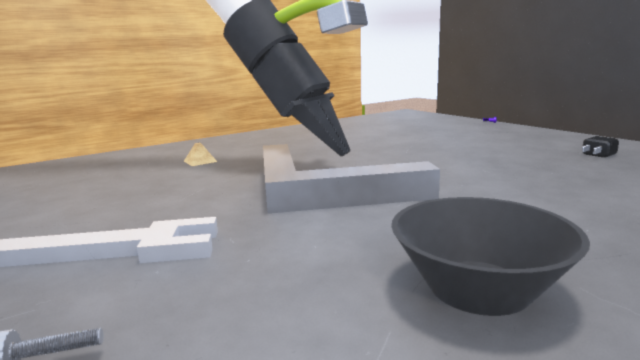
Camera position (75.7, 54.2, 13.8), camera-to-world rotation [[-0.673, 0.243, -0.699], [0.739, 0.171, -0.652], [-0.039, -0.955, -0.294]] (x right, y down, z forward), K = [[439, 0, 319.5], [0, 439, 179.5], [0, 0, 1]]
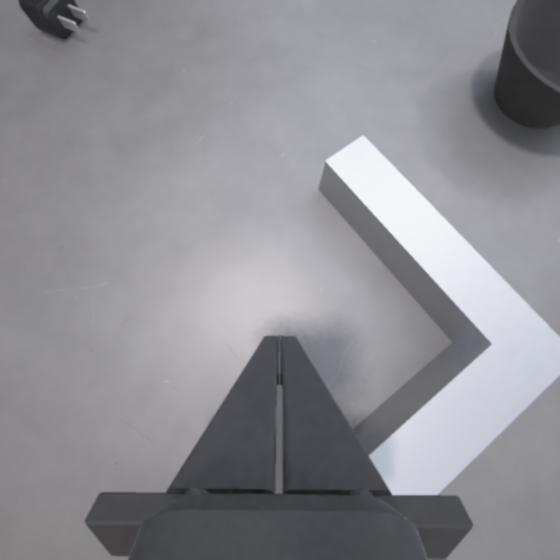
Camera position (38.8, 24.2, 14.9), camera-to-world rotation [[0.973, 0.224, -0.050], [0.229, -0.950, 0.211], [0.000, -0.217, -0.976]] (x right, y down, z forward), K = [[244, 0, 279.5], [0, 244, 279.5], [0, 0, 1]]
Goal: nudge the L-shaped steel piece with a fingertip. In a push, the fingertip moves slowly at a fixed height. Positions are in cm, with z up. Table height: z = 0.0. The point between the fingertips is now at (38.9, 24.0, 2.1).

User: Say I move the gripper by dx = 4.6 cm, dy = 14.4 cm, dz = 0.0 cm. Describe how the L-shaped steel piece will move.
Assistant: It slides, and turns clockwise by about 25° (seen from above).
